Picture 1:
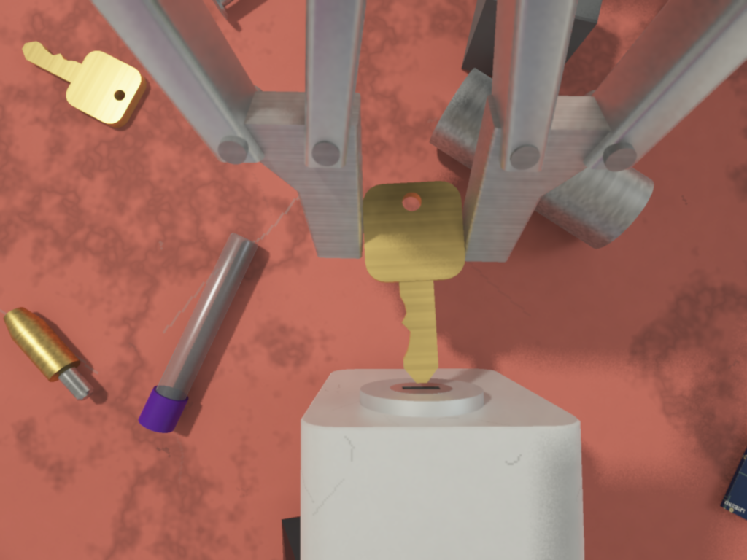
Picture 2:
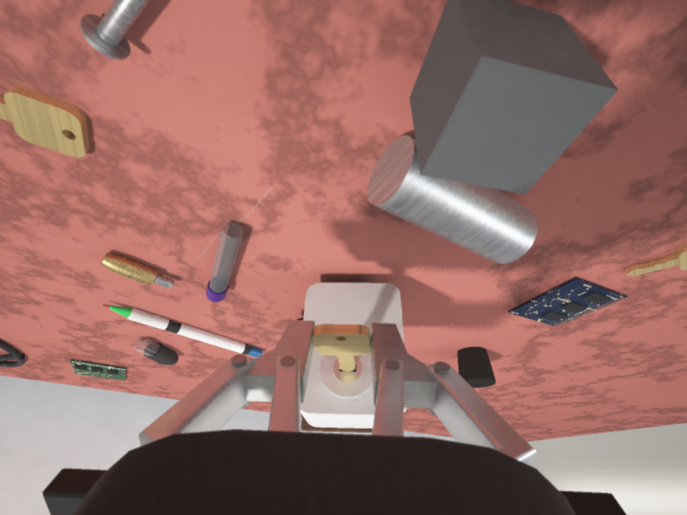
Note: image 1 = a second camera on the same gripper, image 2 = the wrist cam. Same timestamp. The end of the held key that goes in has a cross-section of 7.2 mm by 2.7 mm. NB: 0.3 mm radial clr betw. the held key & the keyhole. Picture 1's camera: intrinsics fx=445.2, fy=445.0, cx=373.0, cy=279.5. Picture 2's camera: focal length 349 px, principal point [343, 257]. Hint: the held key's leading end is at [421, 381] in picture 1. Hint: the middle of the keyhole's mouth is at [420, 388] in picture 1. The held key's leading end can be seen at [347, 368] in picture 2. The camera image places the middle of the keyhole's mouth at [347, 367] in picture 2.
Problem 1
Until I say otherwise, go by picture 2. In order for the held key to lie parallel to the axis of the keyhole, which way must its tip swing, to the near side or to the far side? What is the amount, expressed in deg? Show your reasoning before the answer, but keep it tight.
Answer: Tip at [347, 368]
30 mm back along its center line: [342, 342]
If it were straight, that would be at [345, 343]
The difference has a component of 1.8 px to the far side
At about 2.51 px/mm, that's 1.8 / 2.51 = 0.7 mm
Its back end leans asin(0.7 / 30) = 1° that way, so its tip points to the near side
Final answer: 1° to the far side

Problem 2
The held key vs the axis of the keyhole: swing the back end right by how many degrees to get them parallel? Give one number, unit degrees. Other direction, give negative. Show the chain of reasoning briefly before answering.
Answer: Tip at [347, 368]
30 mm back along its center line: [342, 342]
If it were straight, that would be at [345, 343]
The difference has a component of 3.2 px left
At about 2.61 px/mm, that's 3.2 / 2.61 = 1.2 mm
Its back end leans asin(1.2 / 30) = 2° that way, so its tip points right
Final answer: 2

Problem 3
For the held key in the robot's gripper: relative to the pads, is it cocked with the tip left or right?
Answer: right

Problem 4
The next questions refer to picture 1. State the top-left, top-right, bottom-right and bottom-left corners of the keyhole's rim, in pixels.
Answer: [401, 386], [438, 386], [440, 389], [402, 389]

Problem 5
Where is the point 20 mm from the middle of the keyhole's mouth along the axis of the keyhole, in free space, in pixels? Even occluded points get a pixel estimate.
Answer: [419, 293]

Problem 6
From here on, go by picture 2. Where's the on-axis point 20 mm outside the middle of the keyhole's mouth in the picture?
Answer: [346, 352]

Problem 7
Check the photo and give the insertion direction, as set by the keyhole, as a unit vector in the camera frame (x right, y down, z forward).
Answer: [0.03, 0.57, 0.82]

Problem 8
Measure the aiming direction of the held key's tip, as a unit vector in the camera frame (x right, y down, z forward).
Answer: [0.07, 0.59, 0.81]

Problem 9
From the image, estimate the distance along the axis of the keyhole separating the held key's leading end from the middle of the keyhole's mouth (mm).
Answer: 1.4

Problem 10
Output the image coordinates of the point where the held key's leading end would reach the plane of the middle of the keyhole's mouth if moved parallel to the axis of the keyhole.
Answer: [347, 369]

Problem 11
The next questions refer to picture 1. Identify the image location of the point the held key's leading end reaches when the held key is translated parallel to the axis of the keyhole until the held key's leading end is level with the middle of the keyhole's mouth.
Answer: [421, 388]
